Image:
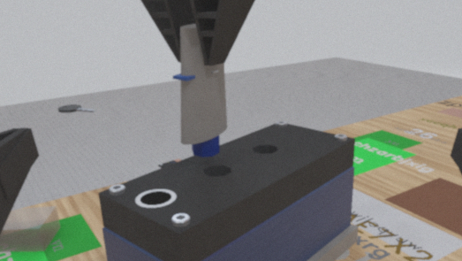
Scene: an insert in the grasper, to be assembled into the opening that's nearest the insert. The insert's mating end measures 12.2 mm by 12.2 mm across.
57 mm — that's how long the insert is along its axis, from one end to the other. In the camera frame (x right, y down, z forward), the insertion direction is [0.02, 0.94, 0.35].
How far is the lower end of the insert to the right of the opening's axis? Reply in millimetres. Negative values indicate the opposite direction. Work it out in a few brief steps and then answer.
Tip at (205, 152), opening at (217, 170)
Gap along the axis ≈ 5.8 mm
Pushed straight in, it lands at (206, 163)
Its miss has a component of 10.6 px to the left
Scale that way ≈ 2.18 px/mm
Offset = 10.6 / 2.18 = 4.9 mm
Answer: -4.9
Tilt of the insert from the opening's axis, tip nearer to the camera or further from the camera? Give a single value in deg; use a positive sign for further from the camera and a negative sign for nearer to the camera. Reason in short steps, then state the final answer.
If it were straight, the insert would be seen about 69° from end-on
It's seen about 68° from end-on
Its top leans 69 - 68 = 1° nearer to the camera, so its tip points further from the camera
Answer: +1
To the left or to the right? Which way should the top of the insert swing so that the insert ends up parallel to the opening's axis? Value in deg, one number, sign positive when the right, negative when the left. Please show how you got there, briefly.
Tip at (205, 152)
30 mm back along its center line: (203, 88)
If it were straight, that would be at (201, 88)
The difference has a component of 1.9 px to the right
At about 2.28 px/mm, that's 1.9 / 2.28 = 0.8 mm
Its top leans asin(0.8 / 30) = 2° that way, so its tip points to the left
Answer: -2
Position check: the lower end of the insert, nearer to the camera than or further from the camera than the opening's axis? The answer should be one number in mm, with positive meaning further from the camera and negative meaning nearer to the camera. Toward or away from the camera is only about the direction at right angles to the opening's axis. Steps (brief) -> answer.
Tip at (205, 152), opening at (217, 170)
Gap along the axis ≈ 5.8 mm
Pushed straight in, it lands at (206, 163)
Its miss has a component of 7.7 px further from the camera
Scale that way ≈ 0.84 px/mm
Offset = 7.7 / 0.84 = 9.2 mm
Answer: +9.2
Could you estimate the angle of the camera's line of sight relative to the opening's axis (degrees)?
67
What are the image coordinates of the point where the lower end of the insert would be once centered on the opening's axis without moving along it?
(216, 158)
